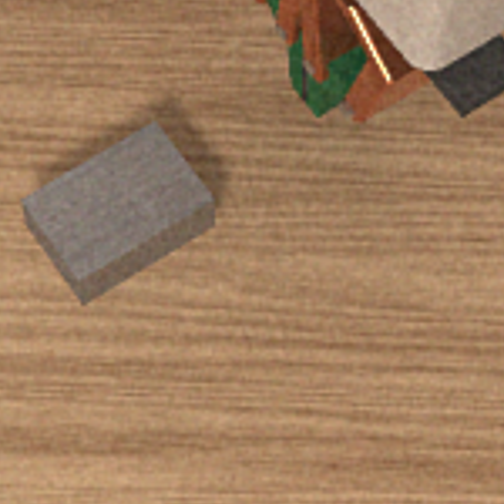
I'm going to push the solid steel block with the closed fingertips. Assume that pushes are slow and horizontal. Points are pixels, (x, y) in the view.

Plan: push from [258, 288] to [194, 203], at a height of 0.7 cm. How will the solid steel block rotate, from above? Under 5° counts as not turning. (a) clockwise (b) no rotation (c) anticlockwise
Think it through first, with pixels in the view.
In the view, it goes mostly up.
The center of mass is at [119, 212].
The push's line passes right of the center of mass.
Pushing up, right of the center of mass, turns it counterclockwise.
Answer: c
